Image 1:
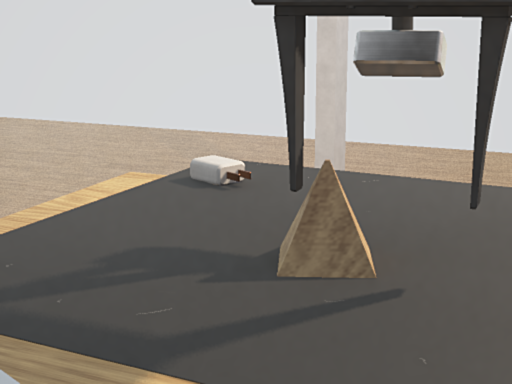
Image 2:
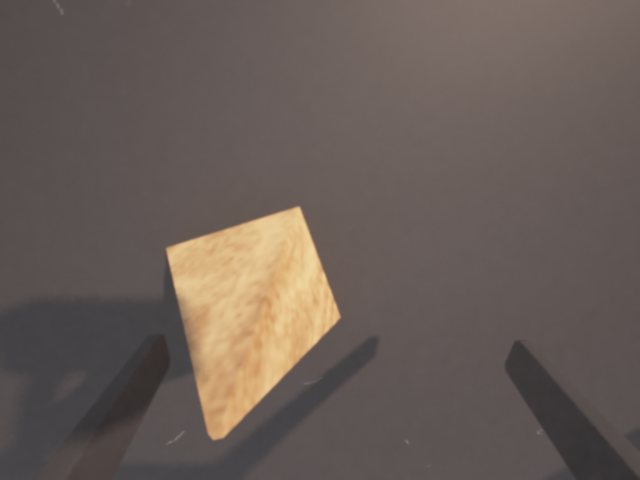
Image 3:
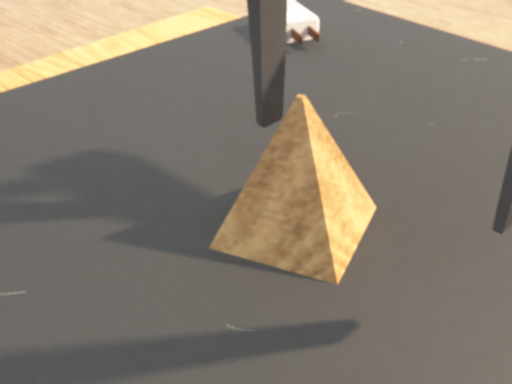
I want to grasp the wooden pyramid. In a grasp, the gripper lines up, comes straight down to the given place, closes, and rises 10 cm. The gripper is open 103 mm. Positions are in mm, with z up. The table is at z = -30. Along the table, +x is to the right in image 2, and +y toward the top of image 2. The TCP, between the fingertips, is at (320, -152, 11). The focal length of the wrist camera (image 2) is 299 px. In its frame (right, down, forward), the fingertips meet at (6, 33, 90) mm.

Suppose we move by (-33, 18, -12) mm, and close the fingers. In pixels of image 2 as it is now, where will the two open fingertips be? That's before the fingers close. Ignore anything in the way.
(60, 274) and (398, 281)

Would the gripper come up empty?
Yes

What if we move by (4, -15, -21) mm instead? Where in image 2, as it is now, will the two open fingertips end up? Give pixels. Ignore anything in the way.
(210, 334) and (476, 338)

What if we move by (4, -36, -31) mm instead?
(225, 354) and (456, 358)

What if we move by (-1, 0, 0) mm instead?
(164, 347) and (506, 352)

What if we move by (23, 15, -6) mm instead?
(242, 294) and (586, 301)

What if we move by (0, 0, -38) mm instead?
(208, 276) and (456, 282)
